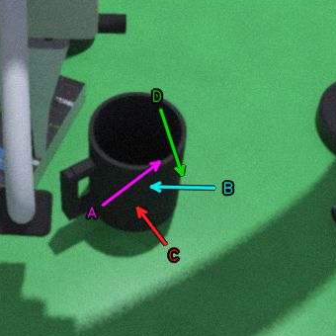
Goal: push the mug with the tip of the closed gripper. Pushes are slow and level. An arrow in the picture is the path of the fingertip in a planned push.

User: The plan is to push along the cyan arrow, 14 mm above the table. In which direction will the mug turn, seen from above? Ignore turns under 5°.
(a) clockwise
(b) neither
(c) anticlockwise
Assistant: b
